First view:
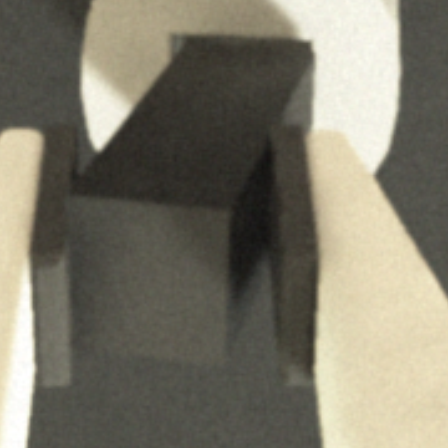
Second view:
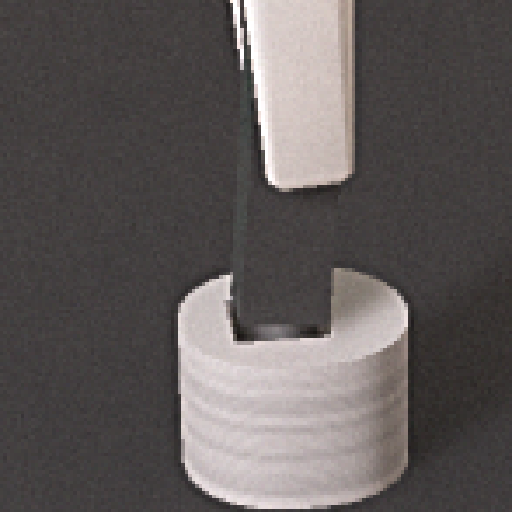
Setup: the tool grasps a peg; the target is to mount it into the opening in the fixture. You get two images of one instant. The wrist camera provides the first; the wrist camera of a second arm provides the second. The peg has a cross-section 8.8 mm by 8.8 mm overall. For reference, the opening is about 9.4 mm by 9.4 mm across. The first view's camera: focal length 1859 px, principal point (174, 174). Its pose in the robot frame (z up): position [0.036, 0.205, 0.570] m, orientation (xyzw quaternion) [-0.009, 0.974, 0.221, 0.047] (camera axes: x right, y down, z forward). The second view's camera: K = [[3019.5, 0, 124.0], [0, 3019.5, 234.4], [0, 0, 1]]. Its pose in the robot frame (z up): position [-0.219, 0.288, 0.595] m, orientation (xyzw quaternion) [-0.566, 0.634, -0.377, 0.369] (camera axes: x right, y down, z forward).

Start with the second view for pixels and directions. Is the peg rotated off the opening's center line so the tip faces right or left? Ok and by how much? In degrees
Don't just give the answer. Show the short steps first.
Tip at (279, 310)
10 mm back along its center line: (285, 213)
If it were straight, that would be at (277, 219)
The difference has a component of 8.0 px right
At about 10.28 px/mm, that's 8.0 / 10.28 = 0.8 mm
Its rear end leans asin(0.8 / 10) = 5° that way, so its tip points left
Final answer: 5° left

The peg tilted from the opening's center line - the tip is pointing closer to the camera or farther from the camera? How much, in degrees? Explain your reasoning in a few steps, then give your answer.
If it were straight, the peg would be seen about 62° from end-on
It's seen about 70° from end-on
Its rear end leans 70 - 62 = 8° farther from the camera, so its tip points closer to the camera
Final answer: 8° closer

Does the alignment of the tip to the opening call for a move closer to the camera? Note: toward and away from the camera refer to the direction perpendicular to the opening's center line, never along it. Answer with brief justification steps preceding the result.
The second view: tip at (279, 310), opening at (278, 316)
The first view: tip at (248, 109), opening at (238, 102)
Let g be the gap along the axis, d the offset away from the second view's camera, and s the offset to the right in the second view
s ≈ 0.1 mm
In the second view it looks 0.6 mm out along the axis: 0.88 g + 0.47 d = 0.6
In the first view it looks 0.7 mm across the axis (right is positive): -1.0 d - 0.01 s = 0.7
Solving: g = 1.1 mm, d = -0.7 mm
Final answer: no
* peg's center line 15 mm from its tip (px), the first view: (202, 185)
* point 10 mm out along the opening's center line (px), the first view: (228, 165)
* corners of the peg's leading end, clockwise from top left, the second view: (230, 294), (317, 295), (329, 326), (240, 325)
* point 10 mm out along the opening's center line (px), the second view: (276, 226)
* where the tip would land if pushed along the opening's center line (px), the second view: (279, 319)
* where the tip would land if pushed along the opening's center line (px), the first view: (249, 102)
